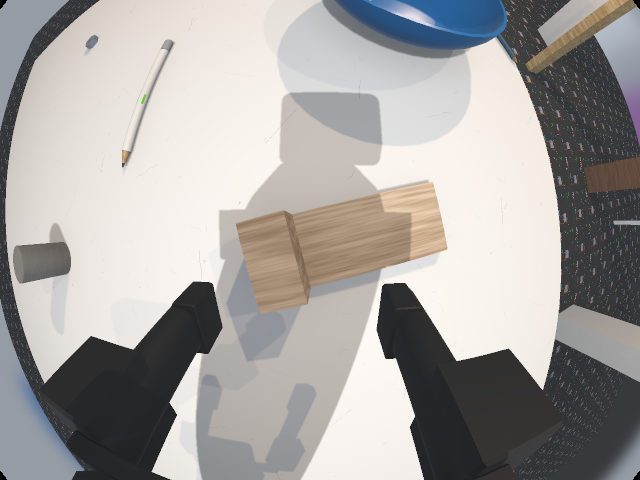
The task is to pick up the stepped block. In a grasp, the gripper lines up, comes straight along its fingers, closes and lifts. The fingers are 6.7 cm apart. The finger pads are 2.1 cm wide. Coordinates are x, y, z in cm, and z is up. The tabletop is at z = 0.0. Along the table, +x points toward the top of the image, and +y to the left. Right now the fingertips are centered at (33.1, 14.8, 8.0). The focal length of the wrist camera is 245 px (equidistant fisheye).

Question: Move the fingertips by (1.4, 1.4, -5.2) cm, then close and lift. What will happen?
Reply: It's held firmly, and lifts cleanly.

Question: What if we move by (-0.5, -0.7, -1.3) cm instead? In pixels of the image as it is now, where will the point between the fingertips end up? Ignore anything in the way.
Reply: (314, 312)

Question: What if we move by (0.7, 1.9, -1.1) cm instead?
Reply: (255, 285)

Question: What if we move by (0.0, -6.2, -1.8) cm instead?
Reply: (426, 294)

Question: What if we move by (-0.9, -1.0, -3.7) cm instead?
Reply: (320, 303)

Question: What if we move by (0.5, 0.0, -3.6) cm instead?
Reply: (302, 279)

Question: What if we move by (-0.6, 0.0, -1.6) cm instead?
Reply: (299, 310)

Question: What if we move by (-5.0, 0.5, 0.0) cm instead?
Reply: (289, 405)
